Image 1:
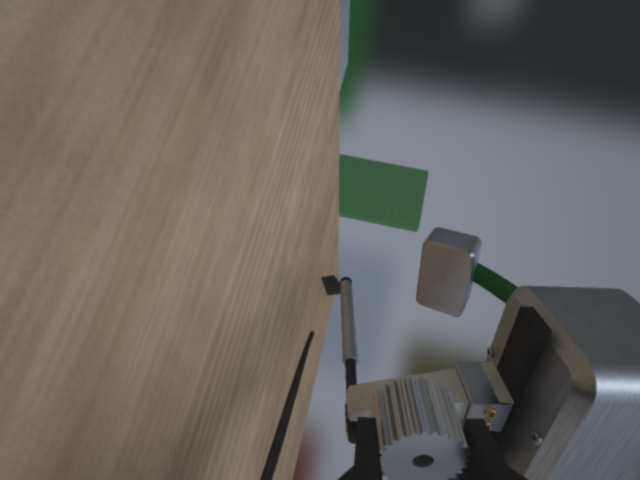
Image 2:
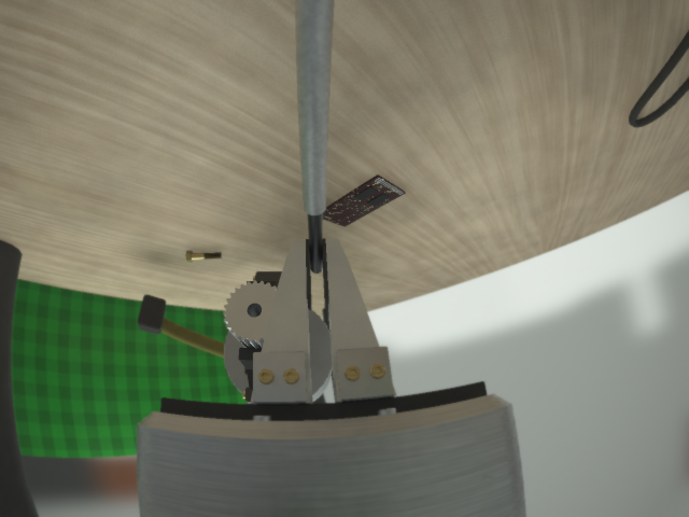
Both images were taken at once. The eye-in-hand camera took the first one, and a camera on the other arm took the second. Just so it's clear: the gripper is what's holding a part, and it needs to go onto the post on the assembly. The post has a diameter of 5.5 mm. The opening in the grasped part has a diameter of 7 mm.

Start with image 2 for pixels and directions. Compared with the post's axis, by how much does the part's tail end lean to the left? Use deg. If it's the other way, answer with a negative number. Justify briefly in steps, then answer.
Leading end at (254, 310)
20 mm back along its center line: (262, 324)
If it were straight, that would be at (262, 324)
The difference has a component of 0.0 px to the right
At about 1.89 px/mm, that's 0.0 / 1.89 = 0.0 mm
Its tail end leans asin(0.0 / 20) = 0° that way
Answer: 0
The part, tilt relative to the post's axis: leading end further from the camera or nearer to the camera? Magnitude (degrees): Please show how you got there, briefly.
Leading end at (254, 310)
20 mm back along its center line: (262, 324)
If it were straight, that would be at (262, 324)
The difference has a component of 0.0 px further from the camera
At about 1.81 px/mm, that's 0.0 / 1.81 = 0.0 mm
Its tail end leans asin(0.0 / 20) = 0° that way
Answer: 0 deg
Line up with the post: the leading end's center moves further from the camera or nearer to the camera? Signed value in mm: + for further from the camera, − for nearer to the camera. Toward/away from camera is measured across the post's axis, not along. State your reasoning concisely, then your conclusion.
Image 2: leading end at (254, 310), post at (316, 268)
Image 1: leading end at (410, 404), post at (354, 439)
Let g be the gap along the axis, d the offset away from image 2's camera, and s the offset to the right in image 2
s ≈ -32.9 mm
In image 2 it looks 18.0 mm out along the axis: 0.49 g - 0.85 d - 0.22 s = 18.0
In image 1 it looks -11.2 mm out along the axis: 0.84 g - 0.2 d + 0.51 s = -11.2
Solving: g = 4.2 mm, d = -10.2 mm
Answer: 10.2
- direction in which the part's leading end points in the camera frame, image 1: [0.01, -0.50, 0.87]
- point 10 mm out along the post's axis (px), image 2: (317, 278)
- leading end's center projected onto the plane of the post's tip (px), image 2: (252, 306)
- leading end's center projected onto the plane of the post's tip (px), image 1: (408, 395)
